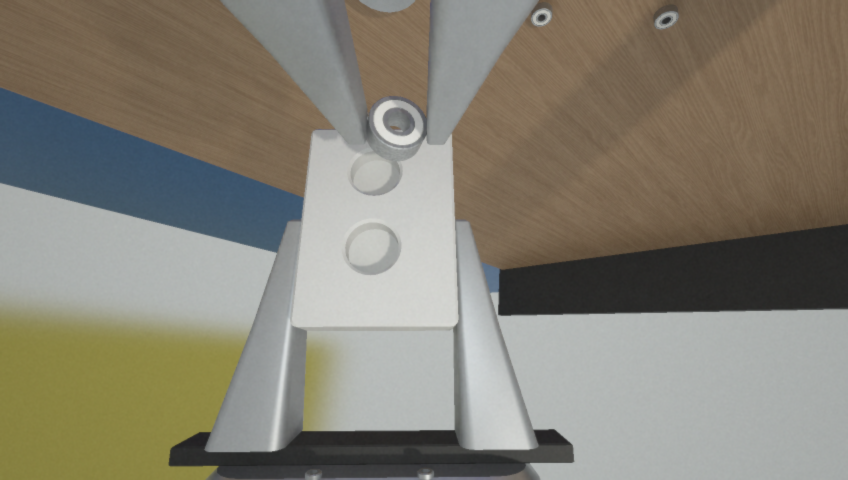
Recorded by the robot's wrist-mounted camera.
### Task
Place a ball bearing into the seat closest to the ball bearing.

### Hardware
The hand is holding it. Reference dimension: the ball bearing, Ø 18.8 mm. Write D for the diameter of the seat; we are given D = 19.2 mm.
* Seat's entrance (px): [374, 170]
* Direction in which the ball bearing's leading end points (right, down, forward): [-0.27, 0.26, 0.93]
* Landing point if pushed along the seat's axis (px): [397, 169]
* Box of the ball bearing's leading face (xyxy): [365, 110, 421, 161]
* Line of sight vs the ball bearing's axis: 33°
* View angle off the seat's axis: 31°
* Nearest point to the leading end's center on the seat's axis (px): [367, 137]
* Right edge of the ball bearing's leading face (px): [420, 135]
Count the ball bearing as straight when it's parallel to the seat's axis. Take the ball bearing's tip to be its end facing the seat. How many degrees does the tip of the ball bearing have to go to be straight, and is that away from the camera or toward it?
6°, toward the camera
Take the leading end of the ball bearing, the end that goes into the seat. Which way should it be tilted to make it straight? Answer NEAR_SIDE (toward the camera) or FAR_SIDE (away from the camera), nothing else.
NEAR_SIDE
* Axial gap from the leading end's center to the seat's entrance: 21.5 mm
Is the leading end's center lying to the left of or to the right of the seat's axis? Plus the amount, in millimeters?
Right, 8.7 mm
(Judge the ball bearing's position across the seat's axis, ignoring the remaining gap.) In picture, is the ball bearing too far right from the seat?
Yes
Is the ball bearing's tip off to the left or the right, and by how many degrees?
The left, 14°
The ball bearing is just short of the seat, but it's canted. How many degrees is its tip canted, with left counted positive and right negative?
+14°
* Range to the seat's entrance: 14.4 cm
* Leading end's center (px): [393, 135]
